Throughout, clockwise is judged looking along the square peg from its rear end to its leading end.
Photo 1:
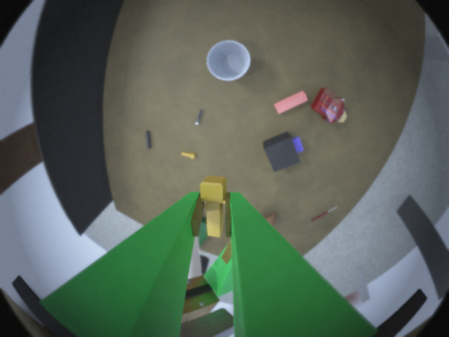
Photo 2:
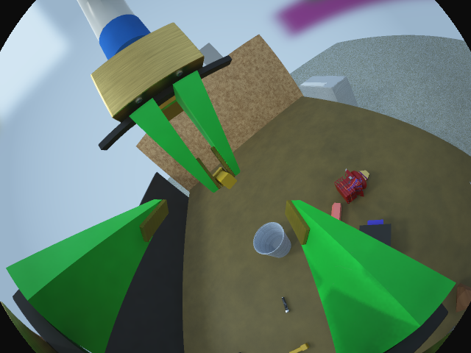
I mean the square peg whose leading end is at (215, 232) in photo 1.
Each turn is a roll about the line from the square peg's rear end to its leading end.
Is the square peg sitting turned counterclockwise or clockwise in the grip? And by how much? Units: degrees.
Clockwise, 11°
